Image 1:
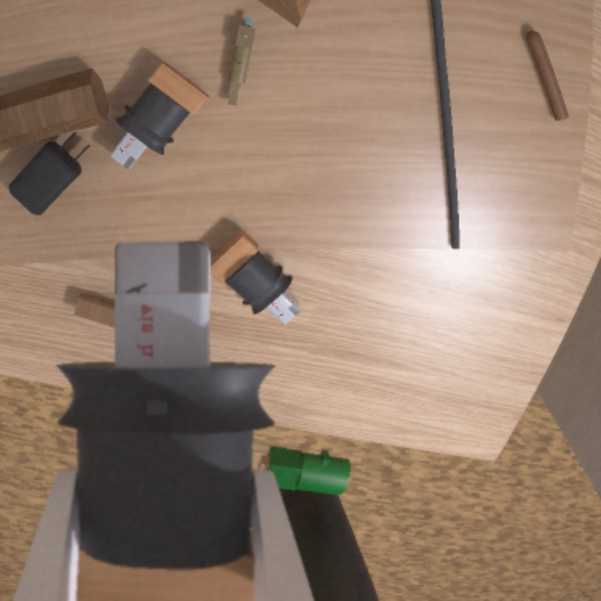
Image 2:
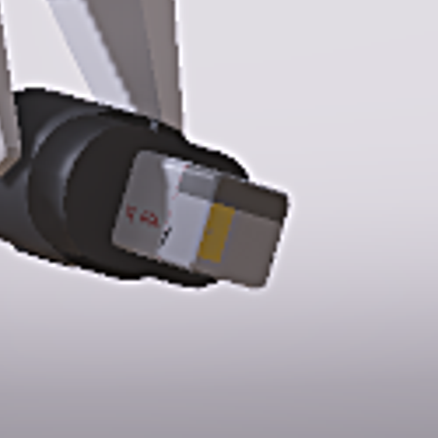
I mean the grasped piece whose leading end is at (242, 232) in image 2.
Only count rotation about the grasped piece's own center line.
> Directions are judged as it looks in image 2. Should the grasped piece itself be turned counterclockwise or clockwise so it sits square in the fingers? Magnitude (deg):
Counterclockwise, 5°
